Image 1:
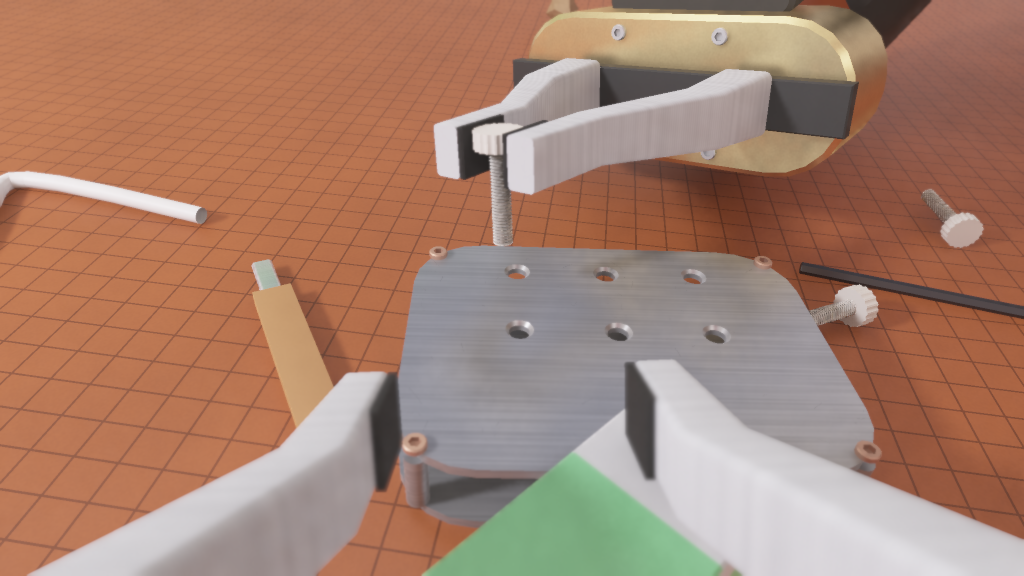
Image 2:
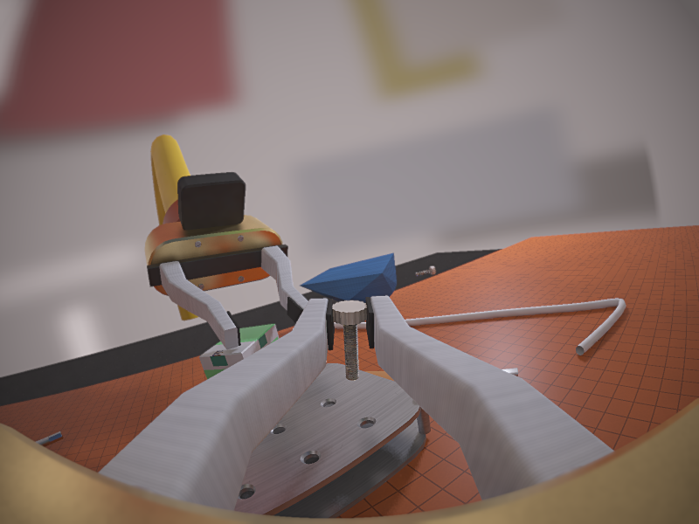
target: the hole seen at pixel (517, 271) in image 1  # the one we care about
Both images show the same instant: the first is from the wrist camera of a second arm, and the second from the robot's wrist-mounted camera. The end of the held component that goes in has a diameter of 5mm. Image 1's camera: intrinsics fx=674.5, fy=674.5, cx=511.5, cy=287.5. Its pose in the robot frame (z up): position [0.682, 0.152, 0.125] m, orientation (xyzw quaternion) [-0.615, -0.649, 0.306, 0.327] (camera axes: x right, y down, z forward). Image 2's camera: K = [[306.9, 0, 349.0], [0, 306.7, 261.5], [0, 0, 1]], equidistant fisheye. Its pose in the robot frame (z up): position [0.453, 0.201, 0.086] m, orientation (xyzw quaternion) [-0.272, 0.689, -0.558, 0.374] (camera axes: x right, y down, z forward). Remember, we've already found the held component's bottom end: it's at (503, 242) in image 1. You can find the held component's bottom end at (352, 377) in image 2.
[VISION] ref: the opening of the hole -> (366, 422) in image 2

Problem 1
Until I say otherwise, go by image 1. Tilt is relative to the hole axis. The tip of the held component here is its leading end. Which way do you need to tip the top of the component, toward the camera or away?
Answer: toward

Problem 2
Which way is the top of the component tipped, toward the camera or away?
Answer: away

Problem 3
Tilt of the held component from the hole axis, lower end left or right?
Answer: right

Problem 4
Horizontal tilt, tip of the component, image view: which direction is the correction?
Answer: Left

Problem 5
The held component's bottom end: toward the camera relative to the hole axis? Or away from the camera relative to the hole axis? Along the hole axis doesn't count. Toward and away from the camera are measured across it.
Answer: toward
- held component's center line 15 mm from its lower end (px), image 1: (500, 184)
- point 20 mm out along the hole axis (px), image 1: (521, 207)
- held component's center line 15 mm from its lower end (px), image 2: (350, 341)
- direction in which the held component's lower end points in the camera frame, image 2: [0.04, 0.98, 0.20]
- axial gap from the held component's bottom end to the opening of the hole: 14.8 mm
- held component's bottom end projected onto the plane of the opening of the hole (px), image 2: (360, 409)
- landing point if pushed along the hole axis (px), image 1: (500, 290)

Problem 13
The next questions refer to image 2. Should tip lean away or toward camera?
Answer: toward

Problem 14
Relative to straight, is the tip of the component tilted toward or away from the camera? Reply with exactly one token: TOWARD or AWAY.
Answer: AWAY

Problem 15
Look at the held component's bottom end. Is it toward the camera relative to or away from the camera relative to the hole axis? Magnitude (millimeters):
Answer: 9.6 mm away
